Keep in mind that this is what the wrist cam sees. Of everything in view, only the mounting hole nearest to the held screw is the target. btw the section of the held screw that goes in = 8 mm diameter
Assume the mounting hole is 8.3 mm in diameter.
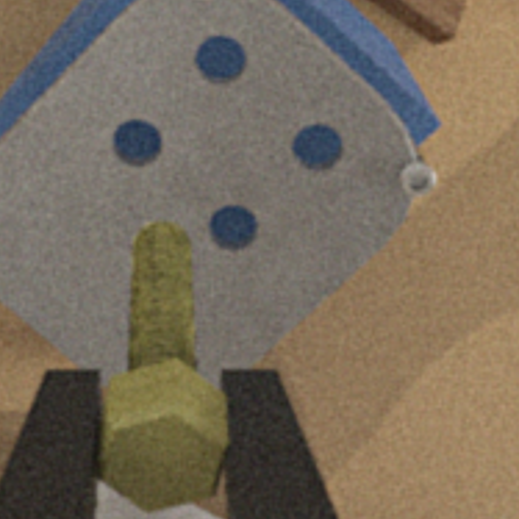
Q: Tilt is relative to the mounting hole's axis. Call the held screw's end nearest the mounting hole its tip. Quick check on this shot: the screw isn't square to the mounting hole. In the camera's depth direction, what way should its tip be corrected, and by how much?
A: Away from the camera, 4.5°
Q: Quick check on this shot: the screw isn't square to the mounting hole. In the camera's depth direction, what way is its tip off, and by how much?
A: Toward the camera, 4.5°
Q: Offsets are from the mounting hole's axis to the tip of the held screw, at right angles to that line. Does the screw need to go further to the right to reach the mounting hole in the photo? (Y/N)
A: N
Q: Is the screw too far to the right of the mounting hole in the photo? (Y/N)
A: Y
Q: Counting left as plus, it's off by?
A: -5.4 mm
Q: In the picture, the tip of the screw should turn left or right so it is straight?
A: right
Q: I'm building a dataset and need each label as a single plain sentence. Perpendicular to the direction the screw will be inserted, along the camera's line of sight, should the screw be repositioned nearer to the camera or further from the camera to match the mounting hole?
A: It should be repositioned nearer to the camera.
